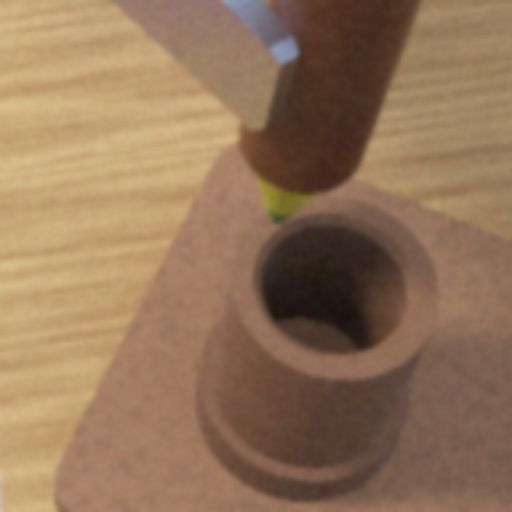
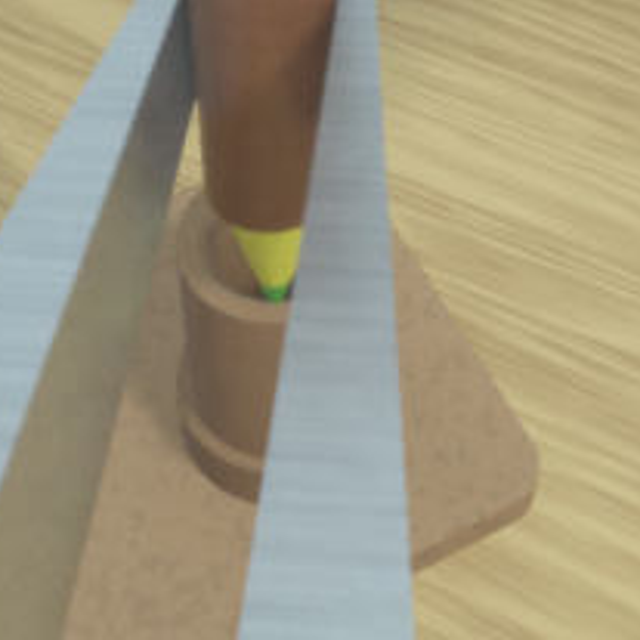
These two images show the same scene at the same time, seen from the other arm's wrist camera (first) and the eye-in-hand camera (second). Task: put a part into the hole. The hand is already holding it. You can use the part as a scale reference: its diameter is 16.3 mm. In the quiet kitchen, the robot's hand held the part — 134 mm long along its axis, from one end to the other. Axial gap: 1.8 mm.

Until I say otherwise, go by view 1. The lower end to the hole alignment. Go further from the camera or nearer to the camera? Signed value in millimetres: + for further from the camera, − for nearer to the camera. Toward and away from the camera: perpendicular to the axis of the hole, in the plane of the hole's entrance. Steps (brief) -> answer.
View 1: lower end at [277, 218], hole at [334, 284]
View 2: lower end at [275, 299], hole at [278, 234]
Let g be the gap along the axis, d the offset away from view 1's camera, and s the offset to the right in view 1
s ≈ -9.9 mm
In view 1 it looks 6.2 mm out along the axis: 0.48 g + 0.88 d + 0.04 s = 6.2
In view 2 it looks -8.1 mm out along the axis: 0.63 g - 0.39 d + 0.67 s = -8.1
Solving: g = 1.7 mm, d = 6.6 mm
Final answer: -6.6
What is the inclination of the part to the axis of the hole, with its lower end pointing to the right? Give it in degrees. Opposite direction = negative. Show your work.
Lower end at [277, 218]
50 mm back along its center line: [339, 15]
If it were straight, that would be at [327, 6]
The difference has a component of 13.9 px to the right
At about 8.89 px/mm, that's 13.9 / 8.89 = 1.6 mm
Its back end leans asin(1.6 / 50) = 2° that way, so its lower end points to the left
Final answer: -2
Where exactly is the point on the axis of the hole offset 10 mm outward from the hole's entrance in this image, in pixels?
[345, 250]
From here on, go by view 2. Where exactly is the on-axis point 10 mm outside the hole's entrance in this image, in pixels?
[277, 186]
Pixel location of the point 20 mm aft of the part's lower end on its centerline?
[272, 192]
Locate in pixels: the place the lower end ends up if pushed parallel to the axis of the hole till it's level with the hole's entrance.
[275, 307]
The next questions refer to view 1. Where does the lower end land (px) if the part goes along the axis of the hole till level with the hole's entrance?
[275, 225]
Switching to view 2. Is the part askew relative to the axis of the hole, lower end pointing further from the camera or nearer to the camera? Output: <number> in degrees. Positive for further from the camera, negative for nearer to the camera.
-2
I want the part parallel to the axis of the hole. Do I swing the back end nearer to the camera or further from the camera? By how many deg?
2° nearer
